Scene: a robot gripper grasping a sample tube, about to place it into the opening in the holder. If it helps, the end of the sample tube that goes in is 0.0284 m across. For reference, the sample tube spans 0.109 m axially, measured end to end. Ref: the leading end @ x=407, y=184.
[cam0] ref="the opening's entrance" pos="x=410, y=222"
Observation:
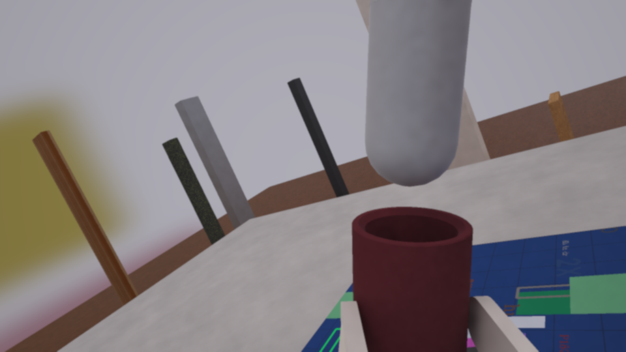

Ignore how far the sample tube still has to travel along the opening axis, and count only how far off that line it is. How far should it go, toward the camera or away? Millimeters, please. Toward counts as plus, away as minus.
+2.8 mm

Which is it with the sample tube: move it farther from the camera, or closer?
Move it closer to the camera, 2.8 mm.

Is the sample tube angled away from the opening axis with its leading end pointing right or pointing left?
Left

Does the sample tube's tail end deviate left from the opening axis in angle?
No

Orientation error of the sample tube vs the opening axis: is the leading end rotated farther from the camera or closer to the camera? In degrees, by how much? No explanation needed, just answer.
1 degree farther
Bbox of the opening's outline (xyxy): [364, 209, 458, 239]
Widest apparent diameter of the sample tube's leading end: 18 px
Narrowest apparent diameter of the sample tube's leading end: 4 px
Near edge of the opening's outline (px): x=410, y=239
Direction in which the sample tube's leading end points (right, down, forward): [0.00, 0.97, 0.24]

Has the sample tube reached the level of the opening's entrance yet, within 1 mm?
No
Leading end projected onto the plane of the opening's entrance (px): x=406, y=220
